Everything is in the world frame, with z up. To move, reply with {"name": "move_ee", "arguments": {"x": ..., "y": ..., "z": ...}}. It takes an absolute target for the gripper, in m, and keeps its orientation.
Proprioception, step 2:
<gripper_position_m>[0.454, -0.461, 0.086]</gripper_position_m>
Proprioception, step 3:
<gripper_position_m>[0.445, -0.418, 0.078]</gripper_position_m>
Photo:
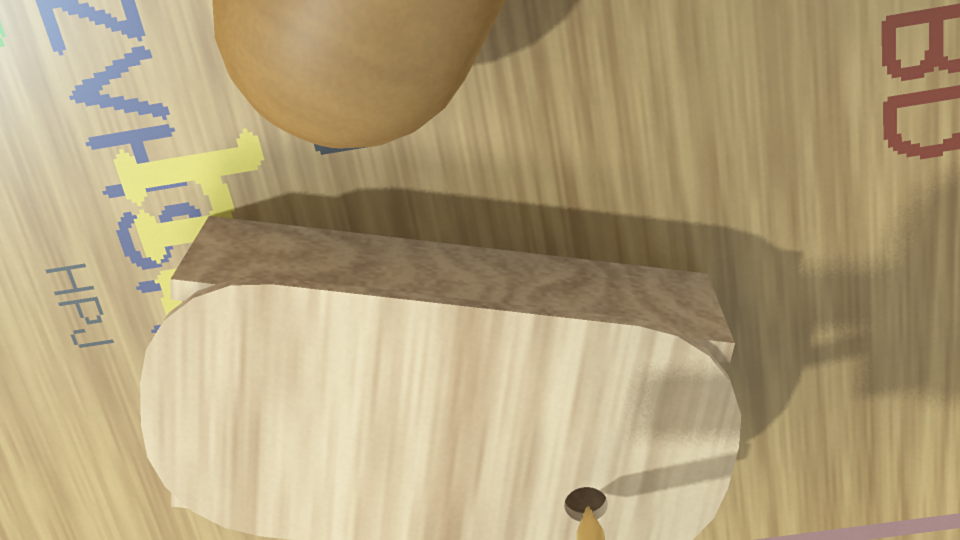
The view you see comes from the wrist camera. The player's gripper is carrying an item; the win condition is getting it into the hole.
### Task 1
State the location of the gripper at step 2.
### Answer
[0.454, -0.461, 0.086]
